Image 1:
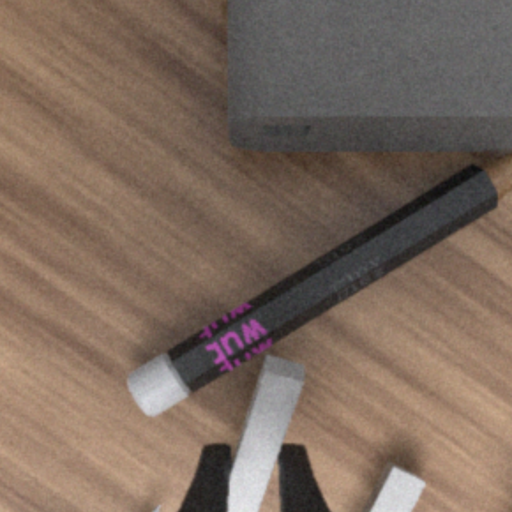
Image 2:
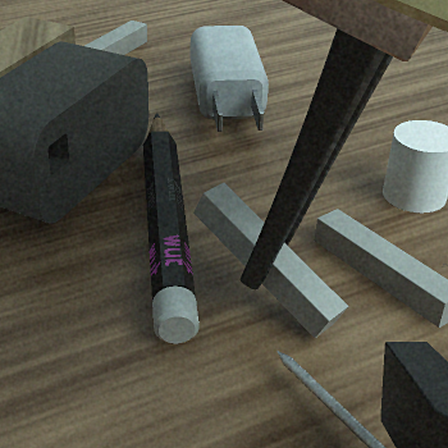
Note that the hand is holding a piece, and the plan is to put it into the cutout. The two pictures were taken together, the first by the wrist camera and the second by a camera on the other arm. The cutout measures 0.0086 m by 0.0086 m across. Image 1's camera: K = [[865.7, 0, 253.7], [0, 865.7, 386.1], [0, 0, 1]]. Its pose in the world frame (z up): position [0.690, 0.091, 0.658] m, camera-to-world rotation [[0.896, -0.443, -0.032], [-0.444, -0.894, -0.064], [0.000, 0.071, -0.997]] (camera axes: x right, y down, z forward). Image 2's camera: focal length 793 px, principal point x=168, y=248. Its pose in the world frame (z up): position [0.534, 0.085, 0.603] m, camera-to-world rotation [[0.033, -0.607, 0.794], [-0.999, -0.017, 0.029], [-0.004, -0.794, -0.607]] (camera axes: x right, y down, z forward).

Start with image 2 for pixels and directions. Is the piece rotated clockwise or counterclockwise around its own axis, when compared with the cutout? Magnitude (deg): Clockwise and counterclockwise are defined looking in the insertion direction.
0°
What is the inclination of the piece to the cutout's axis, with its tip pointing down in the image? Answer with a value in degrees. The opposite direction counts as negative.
-28
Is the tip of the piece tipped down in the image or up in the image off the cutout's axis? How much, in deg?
28° up
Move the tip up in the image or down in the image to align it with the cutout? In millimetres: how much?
0.1 mm up
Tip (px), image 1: x=284, y=367
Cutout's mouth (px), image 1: x=285, y=130
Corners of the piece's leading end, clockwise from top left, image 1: x=266, y=354, x=304, y=365, x=304, y=382, x=264, y=370
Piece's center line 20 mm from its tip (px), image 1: x=254, y=456
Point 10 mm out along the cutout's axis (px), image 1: x=285, y=186
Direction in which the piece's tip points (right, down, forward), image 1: [0.28, -0.86, -0.43]
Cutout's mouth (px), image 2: x=58, y=154
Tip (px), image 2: x=208, y=197
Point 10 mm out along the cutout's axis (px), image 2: x=91, y=163
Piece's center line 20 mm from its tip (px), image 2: x=266, y=256
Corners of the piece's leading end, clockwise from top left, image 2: x=203, y=192, x=224, y=181, x=214, y=202, x=193, y=213
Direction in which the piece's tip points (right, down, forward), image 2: [-0.65, -0.69, 0.31]
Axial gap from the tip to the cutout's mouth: 43.2 mm
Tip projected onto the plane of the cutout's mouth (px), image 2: x=58, y=154
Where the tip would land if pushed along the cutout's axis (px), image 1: x=285, y=130
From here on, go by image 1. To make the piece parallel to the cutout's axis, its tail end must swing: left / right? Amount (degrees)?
17° right
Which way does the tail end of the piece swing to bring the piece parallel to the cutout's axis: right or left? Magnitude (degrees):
17° right
